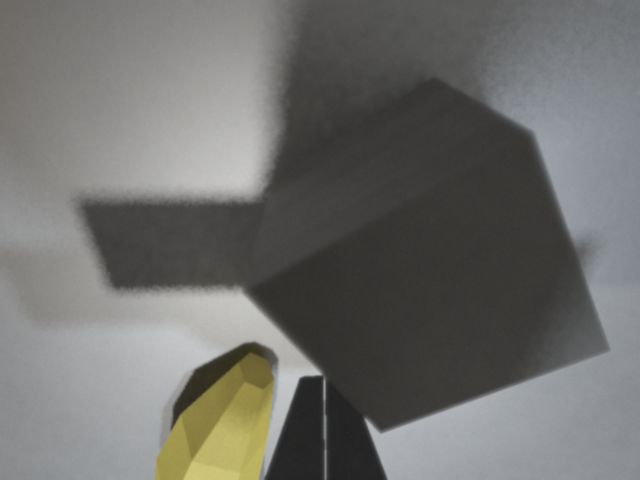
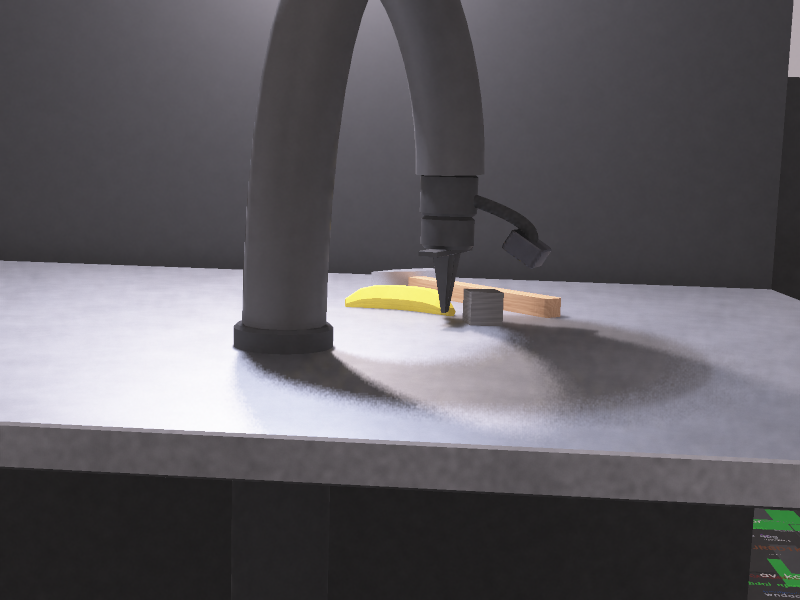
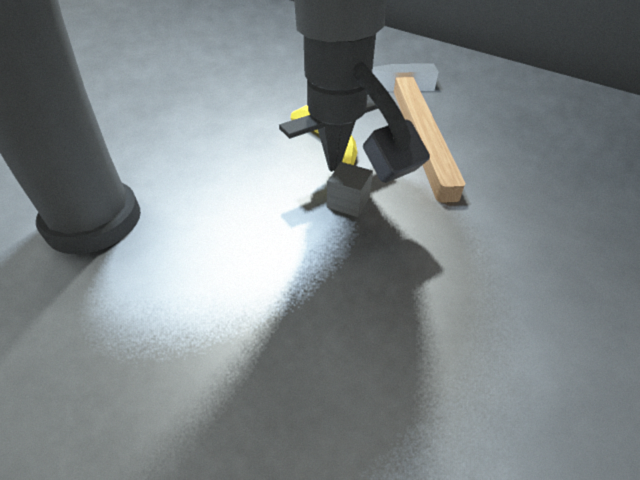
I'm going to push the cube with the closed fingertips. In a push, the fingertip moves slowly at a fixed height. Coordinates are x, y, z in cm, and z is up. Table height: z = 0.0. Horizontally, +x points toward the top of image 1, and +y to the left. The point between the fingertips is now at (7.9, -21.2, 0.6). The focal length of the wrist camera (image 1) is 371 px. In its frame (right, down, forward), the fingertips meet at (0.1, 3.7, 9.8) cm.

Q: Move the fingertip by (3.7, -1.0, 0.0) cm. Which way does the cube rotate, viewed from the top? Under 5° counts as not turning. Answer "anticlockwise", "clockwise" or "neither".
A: neither

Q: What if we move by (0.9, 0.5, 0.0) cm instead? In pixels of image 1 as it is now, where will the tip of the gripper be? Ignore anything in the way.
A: (306, 357)
